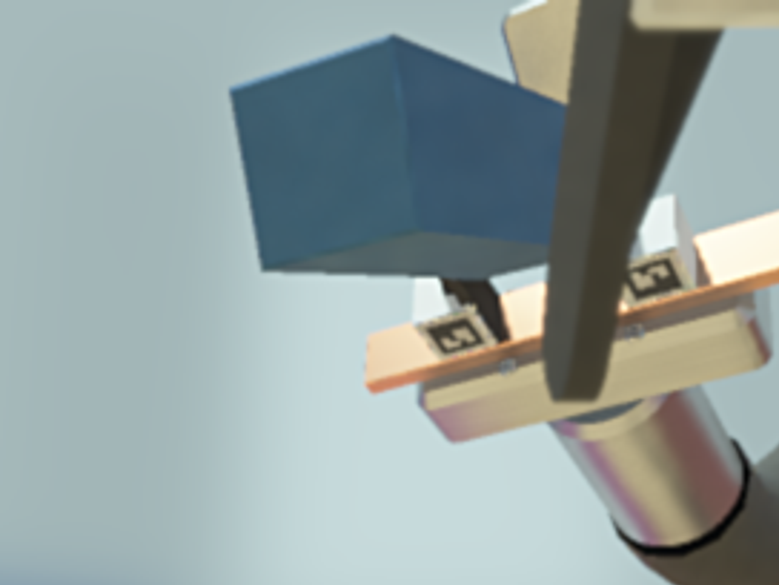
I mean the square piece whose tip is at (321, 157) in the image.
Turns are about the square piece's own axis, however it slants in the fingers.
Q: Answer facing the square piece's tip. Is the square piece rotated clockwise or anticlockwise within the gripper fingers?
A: Clockwise

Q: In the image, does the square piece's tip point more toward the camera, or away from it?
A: Toward

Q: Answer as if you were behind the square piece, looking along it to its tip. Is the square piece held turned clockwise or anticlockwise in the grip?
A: Anticlockwise

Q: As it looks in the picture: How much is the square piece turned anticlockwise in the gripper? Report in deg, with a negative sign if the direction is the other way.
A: -3.9
